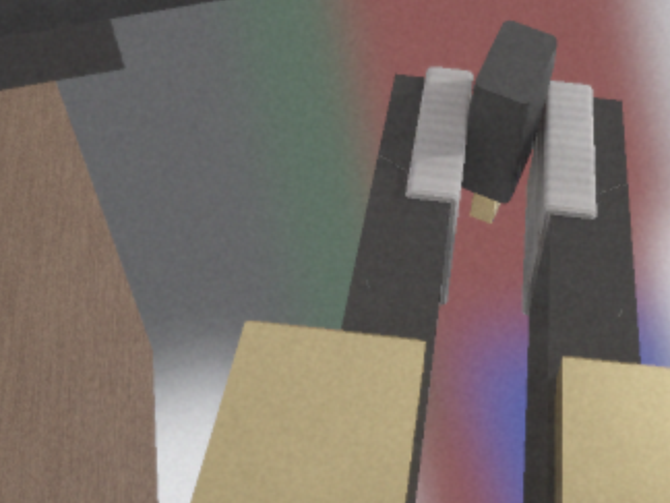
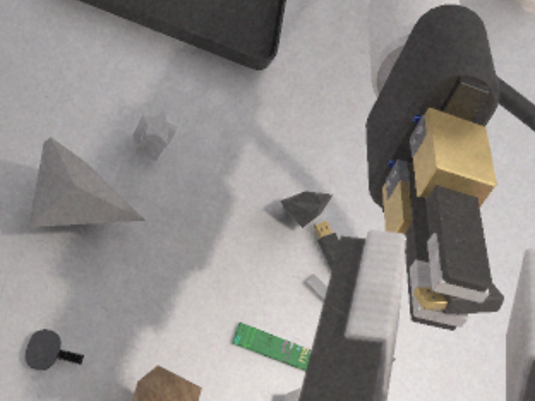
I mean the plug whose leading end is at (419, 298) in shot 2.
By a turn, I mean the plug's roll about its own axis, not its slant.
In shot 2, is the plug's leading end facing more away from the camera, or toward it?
Toward
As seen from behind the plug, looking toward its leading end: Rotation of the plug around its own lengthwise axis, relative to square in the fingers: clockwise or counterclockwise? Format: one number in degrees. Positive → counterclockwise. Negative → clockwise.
-16
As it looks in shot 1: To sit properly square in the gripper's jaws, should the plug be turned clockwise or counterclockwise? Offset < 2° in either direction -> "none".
Counterclockwise
